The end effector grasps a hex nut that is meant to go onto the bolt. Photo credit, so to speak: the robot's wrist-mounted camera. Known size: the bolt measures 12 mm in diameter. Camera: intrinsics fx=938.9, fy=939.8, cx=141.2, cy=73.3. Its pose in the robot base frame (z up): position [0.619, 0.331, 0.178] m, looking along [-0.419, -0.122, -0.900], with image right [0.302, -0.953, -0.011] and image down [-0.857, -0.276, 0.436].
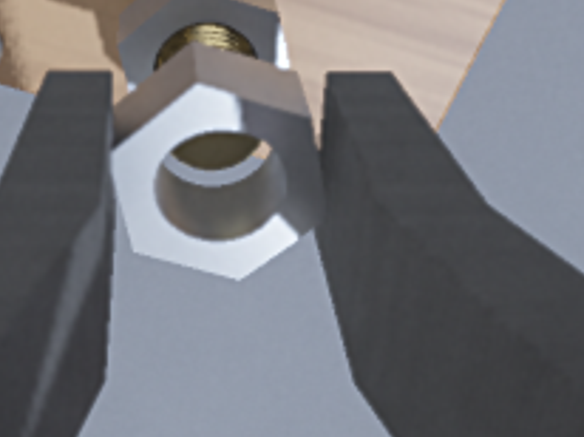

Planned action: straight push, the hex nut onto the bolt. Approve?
Yes. It's lined up and straight, so guide it straight on.

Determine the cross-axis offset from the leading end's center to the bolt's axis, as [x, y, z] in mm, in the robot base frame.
[0.0, 0.0, 0.0]

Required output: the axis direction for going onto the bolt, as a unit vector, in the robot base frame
[0.00, 0.00, -1.00]

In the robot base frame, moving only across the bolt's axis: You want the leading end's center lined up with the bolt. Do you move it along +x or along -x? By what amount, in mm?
0.0 mm
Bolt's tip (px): (212, 126)
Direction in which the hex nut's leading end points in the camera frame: [0.01, -0.43, 0.90]
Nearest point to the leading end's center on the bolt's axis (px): (213, 134)
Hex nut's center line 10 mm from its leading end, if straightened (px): (219, 186)
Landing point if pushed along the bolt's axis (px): (212, 126)
